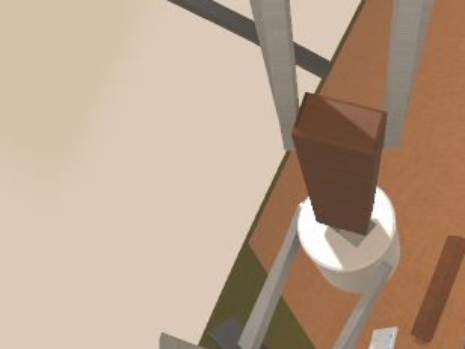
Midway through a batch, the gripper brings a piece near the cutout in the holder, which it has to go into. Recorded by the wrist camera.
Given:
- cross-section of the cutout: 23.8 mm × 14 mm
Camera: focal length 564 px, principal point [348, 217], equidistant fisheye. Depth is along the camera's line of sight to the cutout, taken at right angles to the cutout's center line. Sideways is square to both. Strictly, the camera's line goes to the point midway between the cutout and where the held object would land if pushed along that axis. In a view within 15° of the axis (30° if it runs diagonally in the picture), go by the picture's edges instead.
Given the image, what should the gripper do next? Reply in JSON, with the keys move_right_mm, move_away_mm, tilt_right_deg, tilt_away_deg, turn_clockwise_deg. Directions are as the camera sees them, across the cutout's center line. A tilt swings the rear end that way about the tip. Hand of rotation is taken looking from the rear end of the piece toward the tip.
{"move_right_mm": 0.0, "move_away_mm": 0.0, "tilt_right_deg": -4, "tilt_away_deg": 8, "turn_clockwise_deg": 24}
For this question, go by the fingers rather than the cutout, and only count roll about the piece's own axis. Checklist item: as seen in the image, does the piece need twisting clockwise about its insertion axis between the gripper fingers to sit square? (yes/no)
No
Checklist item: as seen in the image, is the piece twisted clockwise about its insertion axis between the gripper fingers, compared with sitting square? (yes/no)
Yes
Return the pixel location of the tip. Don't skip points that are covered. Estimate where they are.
[344, 216]
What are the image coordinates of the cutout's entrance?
[346, 220]
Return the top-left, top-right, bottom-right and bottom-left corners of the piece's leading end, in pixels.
[326, 199], [369, 211], [363, 233], [319, 221]
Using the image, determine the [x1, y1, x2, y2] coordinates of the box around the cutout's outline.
[317, 194, 376, 248]
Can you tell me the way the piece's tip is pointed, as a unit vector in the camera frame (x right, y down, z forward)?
[0.01, 0.22, 0.97]
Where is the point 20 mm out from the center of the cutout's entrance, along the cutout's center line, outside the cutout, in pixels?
[340, 205]
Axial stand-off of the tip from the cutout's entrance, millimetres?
6.0 mm
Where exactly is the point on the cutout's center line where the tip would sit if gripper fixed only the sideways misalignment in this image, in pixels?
[344, 216]
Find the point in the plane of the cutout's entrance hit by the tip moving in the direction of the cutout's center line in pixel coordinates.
[346, 220]
